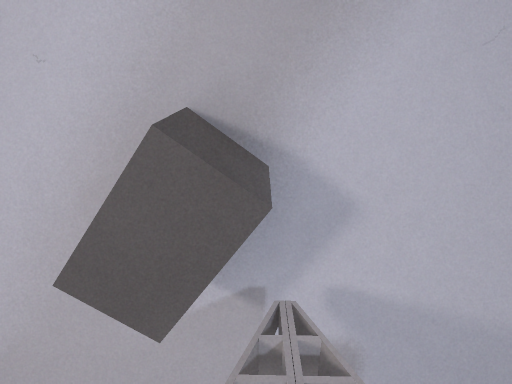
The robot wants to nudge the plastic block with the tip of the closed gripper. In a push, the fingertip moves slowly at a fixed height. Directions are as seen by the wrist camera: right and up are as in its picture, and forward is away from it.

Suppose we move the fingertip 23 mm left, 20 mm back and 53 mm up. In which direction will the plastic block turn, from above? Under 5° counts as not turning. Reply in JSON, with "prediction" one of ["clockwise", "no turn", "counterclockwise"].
{"prediction": "counterclockwise"}
